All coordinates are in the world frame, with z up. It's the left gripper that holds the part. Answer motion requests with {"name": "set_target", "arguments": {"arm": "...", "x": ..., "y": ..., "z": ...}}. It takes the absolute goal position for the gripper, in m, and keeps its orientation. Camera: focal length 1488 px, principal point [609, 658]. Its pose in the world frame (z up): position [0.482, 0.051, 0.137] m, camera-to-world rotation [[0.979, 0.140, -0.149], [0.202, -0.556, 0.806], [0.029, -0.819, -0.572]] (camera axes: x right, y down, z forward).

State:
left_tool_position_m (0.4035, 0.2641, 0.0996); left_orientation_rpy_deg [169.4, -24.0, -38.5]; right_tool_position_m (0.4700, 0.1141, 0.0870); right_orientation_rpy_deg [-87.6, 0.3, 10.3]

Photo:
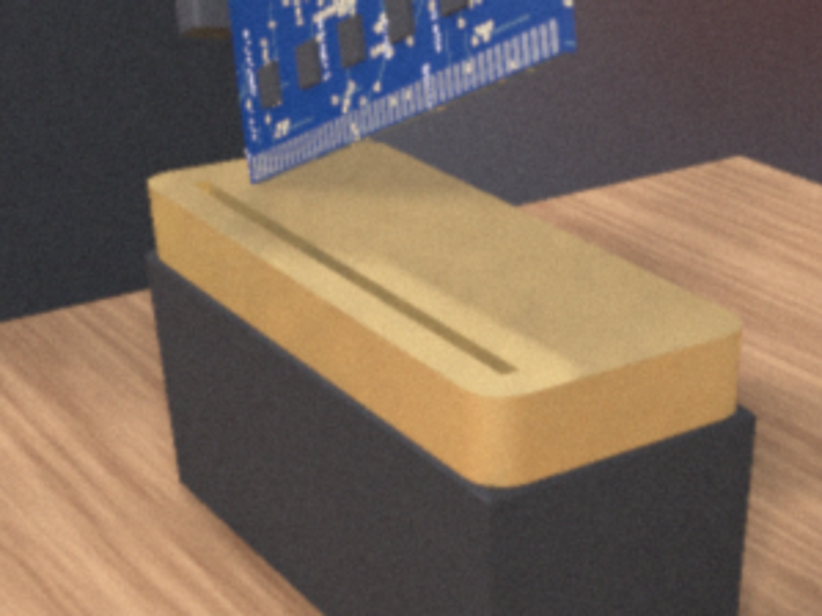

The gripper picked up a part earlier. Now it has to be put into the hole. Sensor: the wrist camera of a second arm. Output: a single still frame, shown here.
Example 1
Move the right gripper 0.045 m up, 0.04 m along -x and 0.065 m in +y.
{"name": "set_target", "arguments": {"arm": "right", "x": 0.4300, "y": 0.1791, "z": 0.1320}}
